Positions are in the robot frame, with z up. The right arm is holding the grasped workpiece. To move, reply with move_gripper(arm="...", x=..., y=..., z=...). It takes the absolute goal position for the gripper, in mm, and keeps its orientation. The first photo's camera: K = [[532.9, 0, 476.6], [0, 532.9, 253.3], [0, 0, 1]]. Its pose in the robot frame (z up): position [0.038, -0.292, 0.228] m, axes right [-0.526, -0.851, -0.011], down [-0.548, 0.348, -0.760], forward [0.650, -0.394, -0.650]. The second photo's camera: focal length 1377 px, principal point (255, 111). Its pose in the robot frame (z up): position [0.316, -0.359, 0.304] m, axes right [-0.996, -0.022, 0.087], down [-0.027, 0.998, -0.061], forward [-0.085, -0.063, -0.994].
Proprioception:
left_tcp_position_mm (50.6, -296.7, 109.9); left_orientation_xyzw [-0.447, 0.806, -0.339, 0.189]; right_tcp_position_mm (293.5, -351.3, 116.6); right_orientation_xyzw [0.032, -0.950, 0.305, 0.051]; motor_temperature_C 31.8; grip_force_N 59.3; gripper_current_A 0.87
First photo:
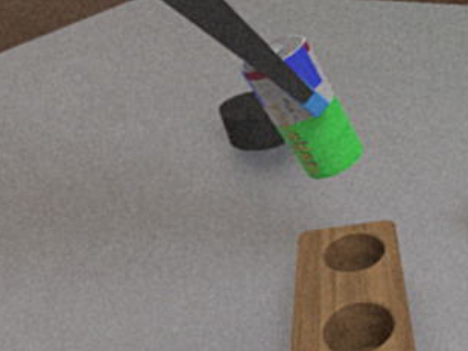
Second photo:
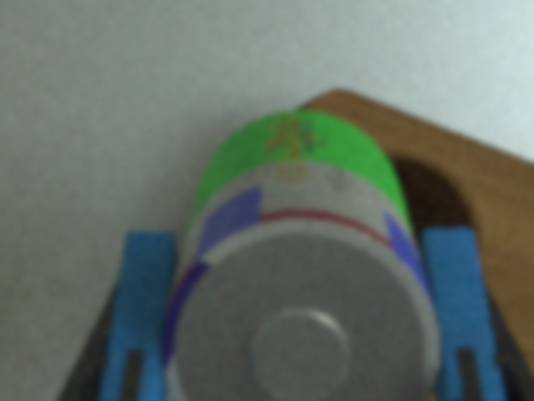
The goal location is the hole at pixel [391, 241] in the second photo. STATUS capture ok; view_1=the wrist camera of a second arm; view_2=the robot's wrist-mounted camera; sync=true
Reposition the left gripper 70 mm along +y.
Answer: move_gripper(arm="left", x=50.6, y=-226.7, z=109.9)
